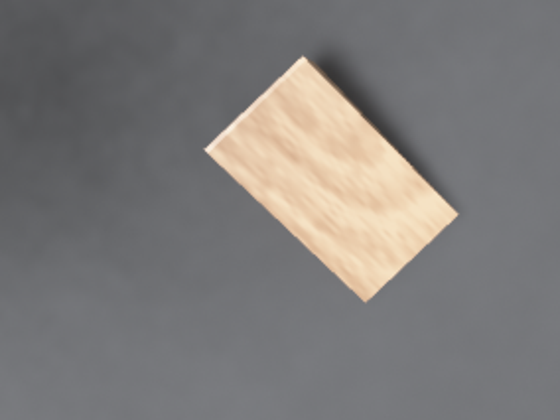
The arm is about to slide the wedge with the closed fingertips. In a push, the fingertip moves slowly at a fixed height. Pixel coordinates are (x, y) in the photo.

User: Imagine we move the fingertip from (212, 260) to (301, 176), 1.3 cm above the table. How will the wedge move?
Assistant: It slides along with almost no turn.
